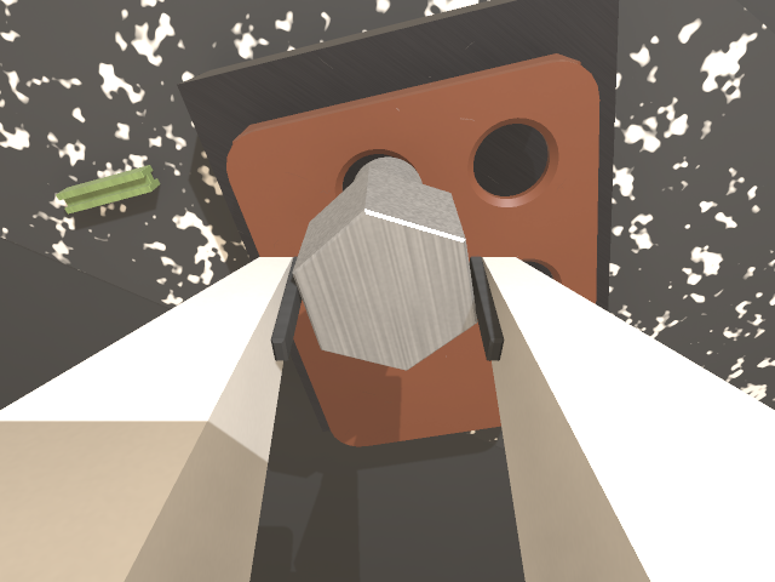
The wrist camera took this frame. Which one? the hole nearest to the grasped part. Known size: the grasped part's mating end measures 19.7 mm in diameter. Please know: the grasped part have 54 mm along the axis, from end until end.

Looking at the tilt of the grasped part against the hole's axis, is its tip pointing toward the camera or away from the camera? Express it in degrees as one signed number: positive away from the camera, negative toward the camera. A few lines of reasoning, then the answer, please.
If it were straight, the grasped part would be seen about 20° from end-on
It's seen about 20° from end-on
Its rear end leans 20 - 20 = 0°
Final answer: 0
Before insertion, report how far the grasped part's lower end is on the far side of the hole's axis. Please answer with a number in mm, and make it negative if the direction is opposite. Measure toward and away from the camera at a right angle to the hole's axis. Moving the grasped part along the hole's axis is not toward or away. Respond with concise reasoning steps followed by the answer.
Tip at [387, 192], hole at [378, 193]
Gap along the axis ≈ 3.5 mm
Pushed straight in, it lands at [387, 188]
Its miss has a component of 5.1 px toward the camera
Scale that way ≈ 3.38 px/mm
Offset = 5.1 / 3.38 = 1.5 mm
Final answer: -1.5
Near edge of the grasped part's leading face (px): [388, 157]
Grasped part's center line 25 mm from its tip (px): [387, 230]
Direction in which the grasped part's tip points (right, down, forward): [0.00, -0.53, 0.85]
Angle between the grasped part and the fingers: 6°
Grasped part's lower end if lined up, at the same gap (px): [378, 197]
